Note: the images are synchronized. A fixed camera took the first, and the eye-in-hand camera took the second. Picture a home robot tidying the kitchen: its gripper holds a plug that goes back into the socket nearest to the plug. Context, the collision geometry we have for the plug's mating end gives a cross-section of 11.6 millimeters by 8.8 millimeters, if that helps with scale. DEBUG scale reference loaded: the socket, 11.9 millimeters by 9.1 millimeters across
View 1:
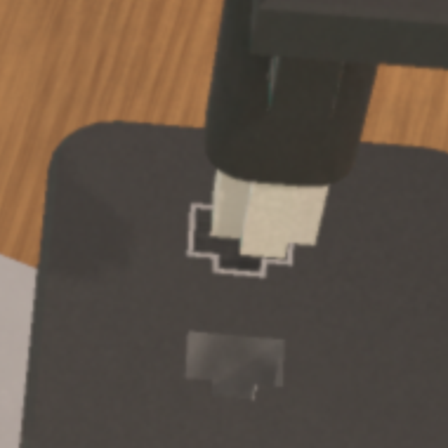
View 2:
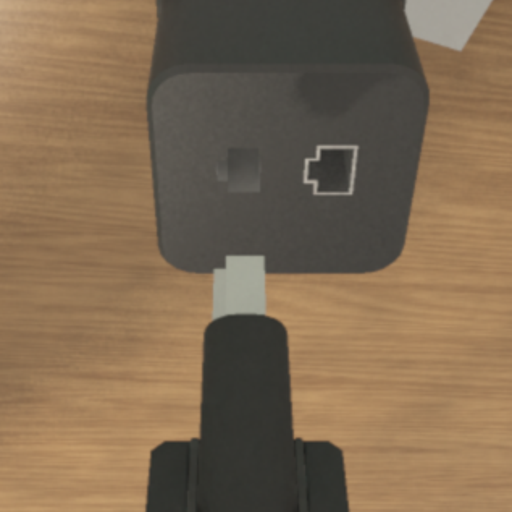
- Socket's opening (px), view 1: (235, 358)
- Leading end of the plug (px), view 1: (263, 217)
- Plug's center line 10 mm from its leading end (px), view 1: (274, 165)
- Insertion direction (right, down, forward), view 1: [0.01, 0.53, 0.85]
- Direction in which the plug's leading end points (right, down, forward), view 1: [0.01, 0.53, 0.85]
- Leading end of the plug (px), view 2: (244, 277)
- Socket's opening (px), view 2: (243, 170)
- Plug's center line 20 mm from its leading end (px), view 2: (245, 369)
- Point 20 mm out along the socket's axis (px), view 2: (244, 238)
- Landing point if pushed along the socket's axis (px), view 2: (243, 170)
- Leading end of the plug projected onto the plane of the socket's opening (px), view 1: (235, 358)
